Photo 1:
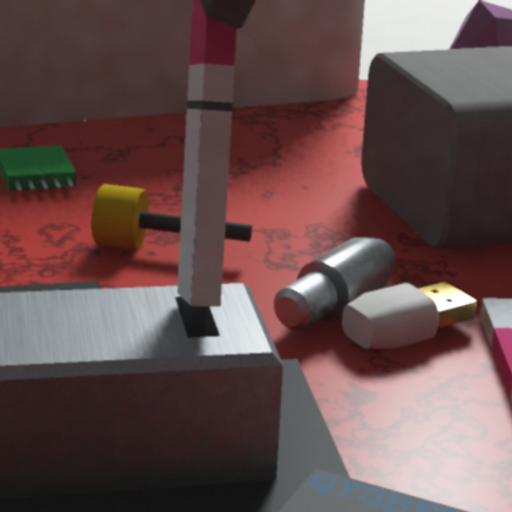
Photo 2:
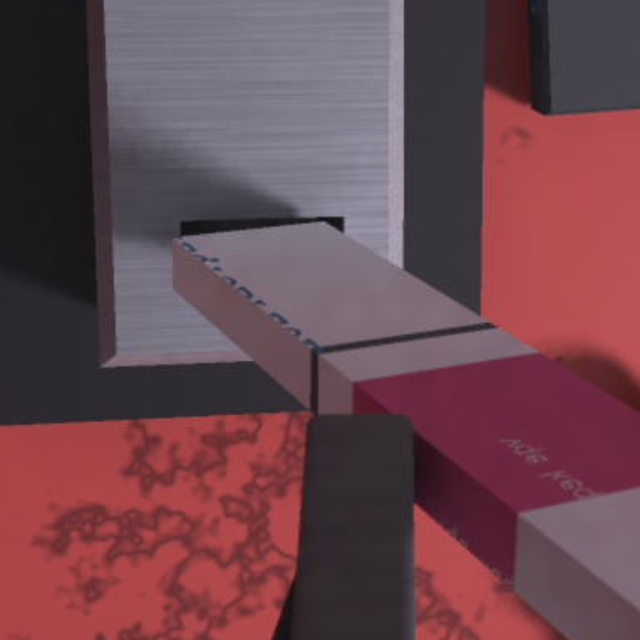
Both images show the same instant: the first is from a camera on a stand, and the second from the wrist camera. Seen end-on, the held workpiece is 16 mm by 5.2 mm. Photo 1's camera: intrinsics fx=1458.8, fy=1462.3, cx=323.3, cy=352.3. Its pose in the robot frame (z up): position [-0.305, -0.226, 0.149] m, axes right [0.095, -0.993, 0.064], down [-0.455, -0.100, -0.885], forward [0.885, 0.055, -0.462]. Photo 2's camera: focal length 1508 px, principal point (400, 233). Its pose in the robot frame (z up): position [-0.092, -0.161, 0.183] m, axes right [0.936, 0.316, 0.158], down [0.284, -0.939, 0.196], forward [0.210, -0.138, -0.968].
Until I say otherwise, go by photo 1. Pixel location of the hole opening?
(197, 316)

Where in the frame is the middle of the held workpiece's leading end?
(198, 300)

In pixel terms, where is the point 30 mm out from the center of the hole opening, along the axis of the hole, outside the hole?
(201, 157)

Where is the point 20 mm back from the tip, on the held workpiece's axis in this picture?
(204, 186)

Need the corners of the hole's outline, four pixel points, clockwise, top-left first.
(174, 296), (205, 295), (220, 336), (187, 337)

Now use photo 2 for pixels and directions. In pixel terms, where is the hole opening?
(263, 246)

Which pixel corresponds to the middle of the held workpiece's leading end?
(249, 254)

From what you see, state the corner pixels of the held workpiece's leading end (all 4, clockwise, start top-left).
(171, 237), (323, 221), (323, 270), (172, 288)

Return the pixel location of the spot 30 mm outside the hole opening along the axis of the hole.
(288, 321)

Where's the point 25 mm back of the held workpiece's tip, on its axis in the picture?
(357, 333)

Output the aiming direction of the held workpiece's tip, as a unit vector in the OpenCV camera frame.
[-0.45, -0.25, 0.85]

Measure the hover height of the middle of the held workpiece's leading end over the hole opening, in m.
0.0040

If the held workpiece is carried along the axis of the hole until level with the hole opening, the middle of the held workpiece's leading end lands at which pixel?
(247, 246)

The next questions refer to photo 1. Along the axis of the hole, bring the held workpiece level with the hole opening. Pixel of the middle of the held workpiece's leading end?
(197, 320)

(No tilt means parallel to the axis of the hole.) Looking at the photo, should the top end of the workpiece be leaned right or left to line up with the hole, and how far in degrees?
Left, 2°

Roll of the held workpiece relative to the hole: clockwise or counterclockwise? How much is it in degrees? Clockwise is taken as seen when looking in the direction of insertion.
0 deg

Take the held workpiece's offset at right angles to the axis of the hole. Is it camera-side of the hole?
Yes.

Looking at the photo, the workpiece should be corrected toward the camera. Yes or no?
No

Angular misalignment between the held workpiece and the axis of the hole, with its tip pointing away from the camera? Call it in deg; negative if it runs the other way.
-18

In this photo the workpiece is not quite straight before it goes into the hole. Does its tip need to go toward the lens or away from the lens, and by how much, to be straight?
Away from the lens, 18°
